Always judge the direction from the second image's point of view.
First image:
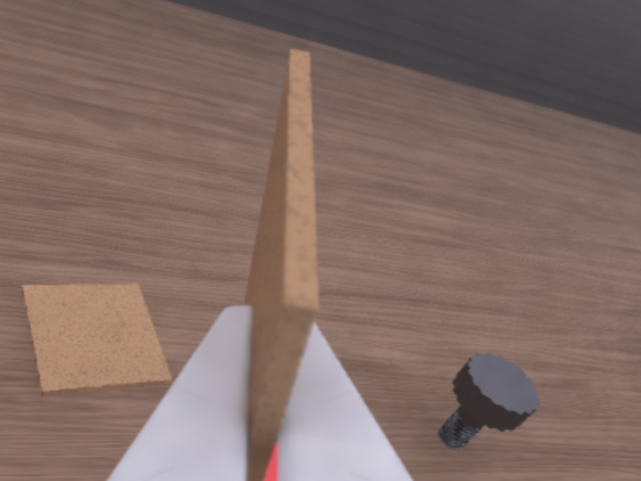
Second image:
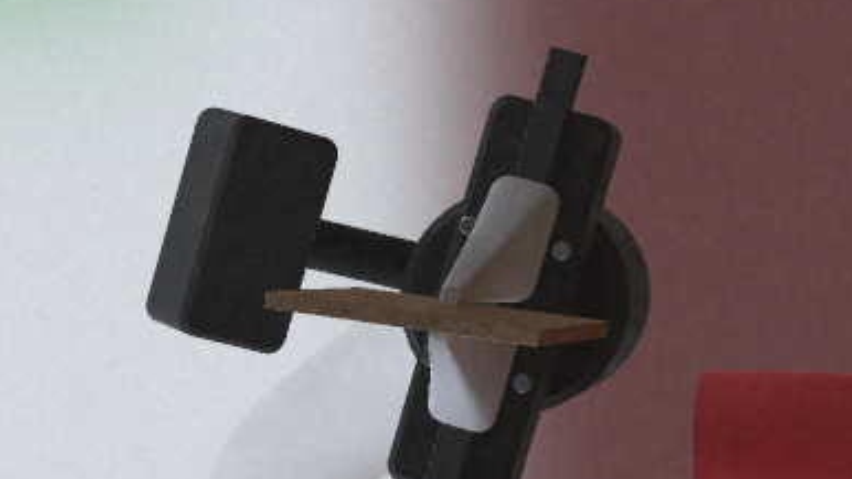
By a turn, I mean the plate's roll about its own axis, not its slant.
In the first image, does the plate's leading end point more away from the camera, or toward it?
Away

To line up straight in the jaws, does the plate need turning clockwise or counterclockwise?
Clockwise

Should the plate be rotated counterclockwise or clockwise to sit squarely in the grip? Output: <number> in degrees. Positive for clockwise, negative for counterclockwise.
8

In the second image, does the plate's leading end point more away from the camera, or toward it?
Toward
